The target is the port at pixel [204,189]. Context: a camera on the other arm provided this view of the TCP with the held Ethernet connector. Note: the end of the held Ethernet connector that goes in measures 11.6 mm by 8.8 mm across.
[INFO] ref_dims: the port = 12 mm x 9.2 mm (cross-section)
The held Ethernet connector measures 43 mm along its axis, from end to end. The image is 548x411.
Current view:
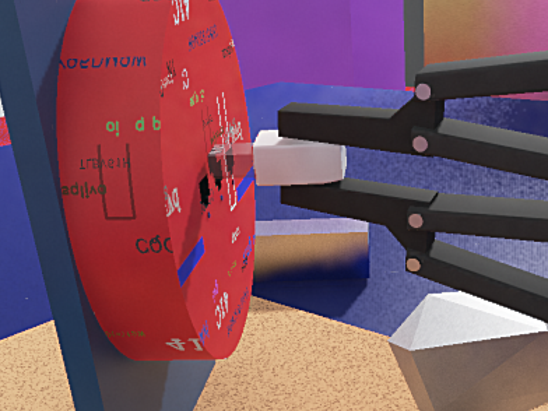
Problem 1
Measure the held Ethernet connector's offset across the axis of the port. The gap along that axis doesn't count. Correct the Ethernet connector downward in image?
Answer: Yes
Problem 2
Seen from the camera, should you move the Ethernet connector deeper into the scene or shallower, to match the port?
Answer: Shallower
